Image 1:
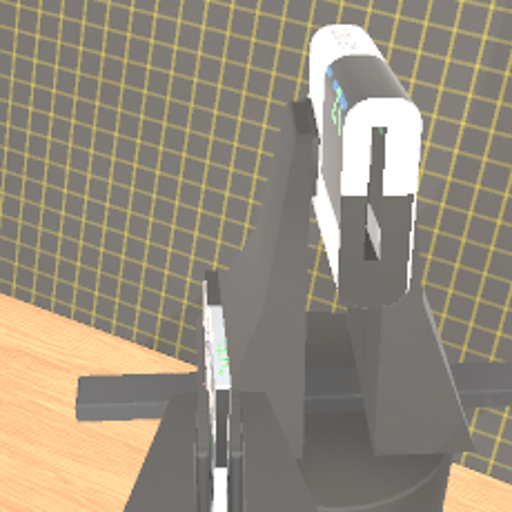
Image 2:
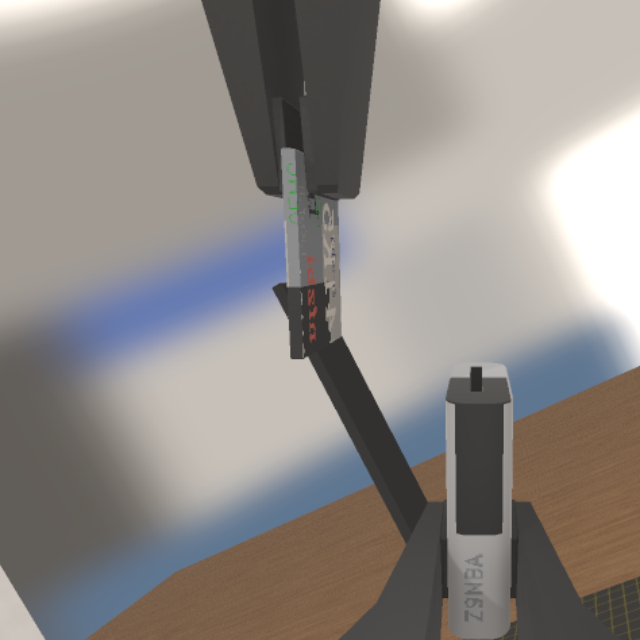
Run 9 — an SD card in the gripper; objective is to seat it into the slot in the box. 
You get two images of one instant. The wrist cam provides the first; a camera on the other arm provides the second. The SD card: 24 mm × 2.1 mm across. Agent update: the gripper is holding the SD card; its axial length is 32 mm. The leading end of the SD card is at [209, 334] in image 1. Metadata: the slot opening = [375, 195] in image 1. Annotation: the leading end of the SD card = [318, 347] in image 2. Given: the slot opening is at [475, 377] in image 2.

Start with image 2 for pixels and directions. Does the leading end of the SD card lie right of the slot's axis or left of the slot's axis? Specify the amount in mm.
left, 30.6 mm

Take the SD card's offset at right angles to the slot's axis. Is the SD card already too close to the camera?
Yes

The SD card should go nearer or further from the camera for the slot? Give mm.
Further, 16.1 mm.

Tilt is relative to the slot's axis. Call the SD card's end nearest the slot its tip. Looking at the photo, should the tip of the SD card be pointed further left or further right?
It should be pointed further right.

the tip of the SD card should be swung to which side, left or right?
right

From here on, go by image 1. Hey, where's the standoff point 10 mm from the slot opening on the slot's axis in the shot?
[386, 220]

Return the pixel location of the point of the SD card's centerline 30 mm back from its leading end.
[220, 451]

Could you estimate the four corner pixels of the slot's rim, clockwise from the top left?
[370, 126], [387, 126], [378, 260], [363, 260]

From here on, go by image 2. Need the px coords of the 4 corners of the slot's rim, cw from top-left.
[470, 366], [481, 366], [482, 391], [468, 391]

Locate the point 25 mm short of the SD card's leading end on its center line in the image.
[313, 202]

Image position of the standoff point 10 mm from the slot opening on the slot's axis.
[475, 331]

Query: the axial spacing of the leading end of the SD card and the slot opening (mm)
10.2 mm

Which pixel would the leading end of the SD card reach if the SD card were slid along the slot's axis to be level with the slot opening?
[322, 401]

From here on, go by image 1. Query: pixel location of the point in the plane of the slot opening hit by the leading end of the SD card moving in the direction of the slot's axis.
[208, 303]
